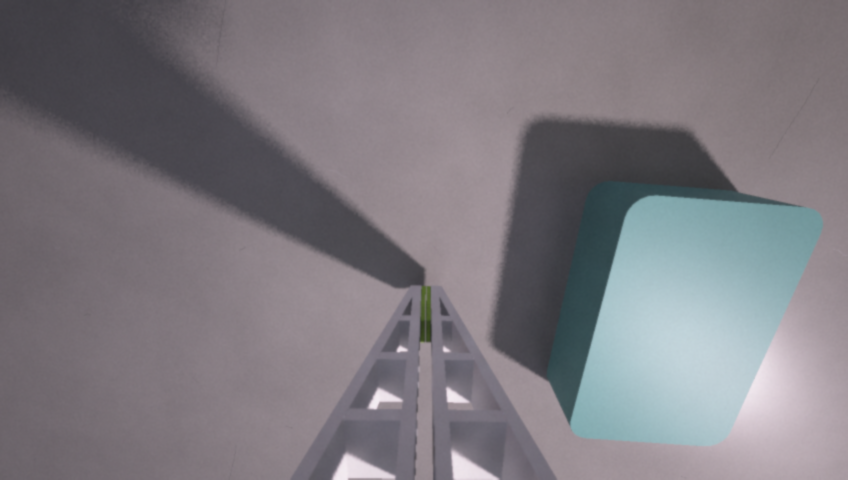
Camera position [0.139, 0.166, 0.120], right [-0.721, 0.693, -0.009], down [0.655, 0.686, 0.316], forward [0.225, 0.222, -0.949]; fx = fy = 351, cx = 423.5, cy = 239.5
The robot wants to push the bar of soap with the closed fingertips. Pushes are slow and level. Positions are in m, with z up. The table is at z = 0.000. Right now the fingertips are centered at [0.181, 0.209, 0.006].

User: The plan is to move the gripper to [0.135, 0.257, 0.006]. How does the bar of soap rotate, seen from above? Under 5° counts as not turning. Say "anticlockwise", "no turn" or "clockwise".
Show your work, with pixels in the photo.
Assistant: The push goes from [426, 295] to [607, 303].
In the photo, it goes mostly right.
The center of mass is at [657, 315]. Projected to the push's height, it's at [646, 305].
The push's line passes through the center of mass.
Pushing right, through the center of mass, slides it with almost no turn.
Answer: no turn

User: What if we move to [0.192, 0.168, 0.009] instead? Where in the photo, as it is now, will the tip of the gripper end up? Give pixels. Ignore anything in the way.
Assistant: [316, 240]

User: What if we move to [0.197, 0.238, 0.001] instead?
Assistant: [446, 362]

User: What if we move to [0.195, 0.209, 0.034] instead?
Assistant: [391, 369]

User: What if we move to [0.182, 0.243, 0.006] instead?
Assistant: [485, 355]
